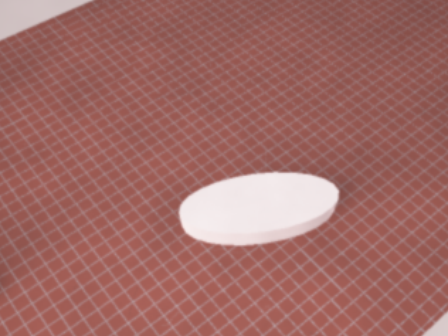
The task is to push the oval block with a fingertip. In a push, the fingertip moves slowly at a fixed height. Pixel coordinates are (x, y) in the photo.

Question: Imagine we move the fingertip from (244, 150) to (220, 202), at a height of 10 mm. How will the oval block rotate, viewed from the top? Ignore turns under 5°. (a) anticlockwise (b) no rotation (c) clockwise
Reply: a
